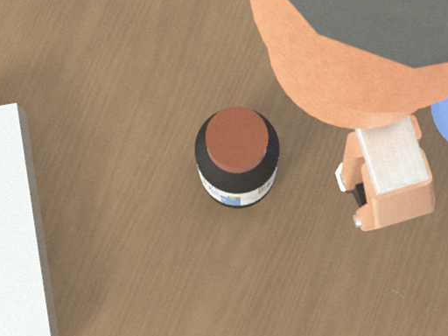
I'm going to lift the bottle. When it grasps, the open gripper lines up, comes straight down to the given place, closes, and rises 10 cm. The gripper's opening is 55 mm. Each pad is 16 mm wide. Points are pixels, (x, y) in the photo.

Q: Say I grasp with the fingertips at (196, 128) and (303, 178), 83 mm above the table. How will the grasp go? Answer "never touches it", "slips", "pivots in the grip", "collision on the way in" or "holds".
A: holds
